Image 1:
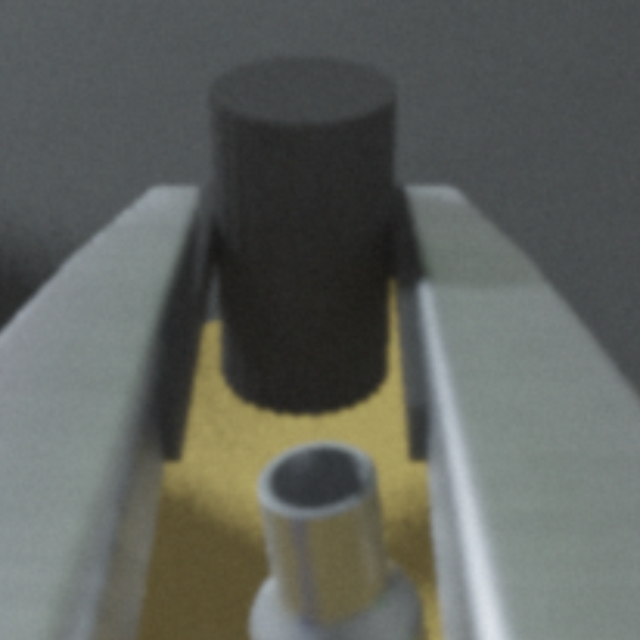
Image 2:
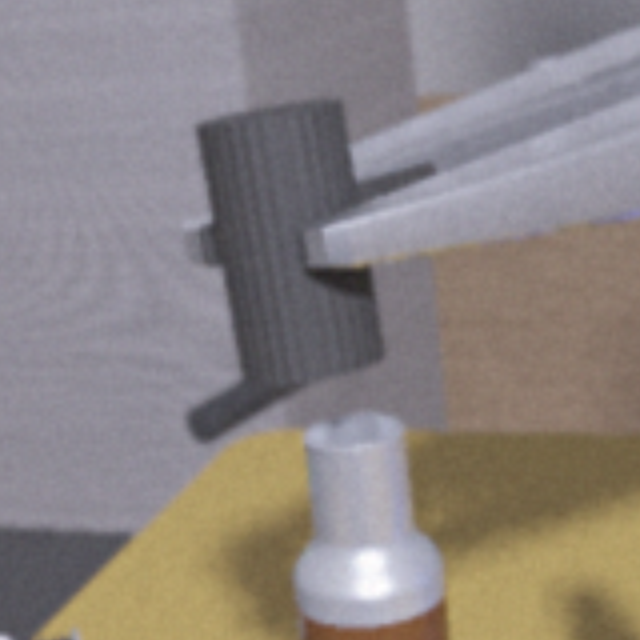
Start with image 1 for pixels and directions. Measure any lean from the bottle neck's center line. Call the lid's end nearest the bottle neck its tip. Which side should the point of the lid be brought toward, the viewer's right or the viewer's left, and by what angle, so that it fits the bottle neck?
The viewer's right, 6°

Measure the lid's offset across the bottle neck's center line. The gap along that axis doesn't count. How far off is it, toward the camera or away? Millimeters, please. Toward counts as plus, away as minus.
-5 mm

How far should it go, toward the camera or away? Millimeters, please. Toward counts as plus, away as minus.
+5 mm

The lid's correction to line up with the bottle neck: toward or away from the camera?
Toward
